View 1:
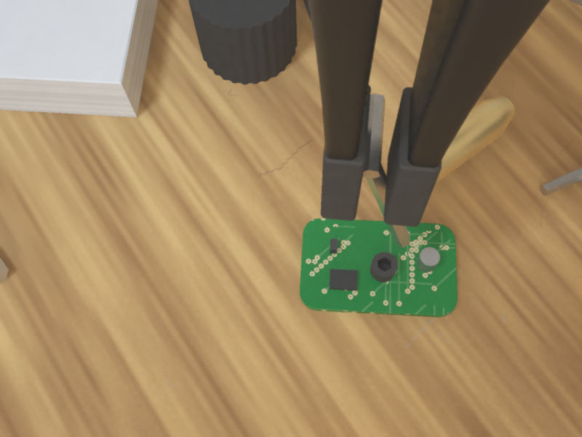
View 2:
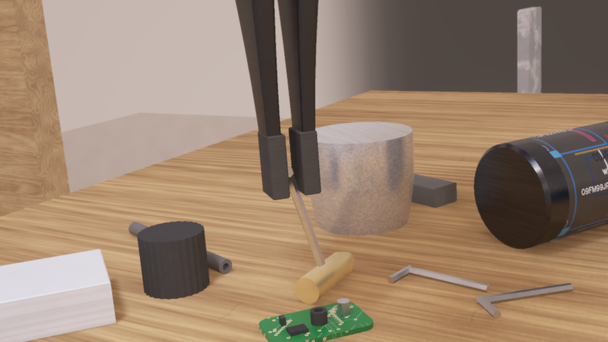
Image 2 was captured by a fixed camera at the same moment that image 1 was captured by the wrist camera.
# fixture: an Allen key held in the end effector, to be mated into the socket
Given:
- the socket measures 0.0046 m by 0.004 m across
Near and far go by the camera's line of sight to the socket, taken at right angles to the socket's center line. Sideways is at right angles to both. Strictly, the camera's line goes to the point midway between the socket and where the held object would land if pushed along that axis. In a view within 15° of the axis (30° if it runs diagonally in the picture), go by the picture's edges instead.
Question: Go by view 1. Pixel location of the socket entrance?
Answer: (384, 264)
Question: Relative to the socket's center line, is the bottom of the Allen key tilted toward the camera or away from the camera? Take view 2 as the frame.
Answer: away
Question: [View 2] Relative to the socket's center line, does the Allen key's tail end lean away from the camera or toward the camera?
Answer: toward
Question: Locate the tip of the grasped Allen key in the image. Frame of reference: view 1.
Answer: (403, 240)
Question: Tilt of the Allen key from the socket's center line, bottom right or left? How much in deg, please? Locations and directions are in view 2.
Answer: right, 15°
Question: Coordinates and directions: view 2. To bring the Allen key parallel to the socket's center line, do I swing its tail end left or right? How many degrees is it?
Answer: right, 15°
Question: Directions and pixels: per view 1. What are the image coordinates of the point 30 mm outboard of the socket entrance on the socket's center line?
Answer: (397, 228)
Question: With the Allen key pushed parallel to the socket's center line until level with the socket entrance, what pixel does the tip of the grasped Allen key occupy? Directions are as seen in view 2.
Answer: (324, 309)
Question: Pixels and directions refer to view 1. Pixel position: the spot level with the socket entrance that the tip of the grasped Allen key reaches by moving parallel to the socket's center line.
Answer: (393, 265)
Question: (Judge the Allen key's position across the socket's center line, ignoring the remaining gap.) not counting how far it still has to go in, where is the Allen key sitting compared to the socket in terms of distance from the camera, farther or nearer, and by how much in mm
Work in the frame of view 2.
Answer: farther, 1 mm
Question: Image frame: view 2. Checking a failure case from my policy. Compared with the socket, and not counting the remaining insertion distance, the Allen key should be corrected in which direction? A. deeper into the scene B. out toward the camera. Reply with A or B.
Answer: B
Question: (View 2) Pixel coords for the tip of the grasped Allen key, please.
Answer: (321, 264)
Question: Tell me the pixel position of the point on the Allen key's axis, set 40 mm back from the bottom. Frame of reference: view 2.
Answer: (292, 184)
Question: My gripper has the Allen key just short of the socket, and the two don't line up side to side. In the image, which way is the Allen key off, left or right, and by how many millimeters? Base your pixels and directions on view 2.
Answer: Right, 3 mm
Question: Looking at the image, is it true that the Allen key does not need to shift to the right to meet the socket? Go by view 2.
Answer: Yes
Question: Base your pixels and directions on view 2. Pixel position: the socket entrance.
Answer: (318, 310)
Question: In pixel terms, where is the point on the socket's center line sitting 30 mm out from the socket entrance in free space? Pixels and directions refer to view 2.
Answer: (314, 247)
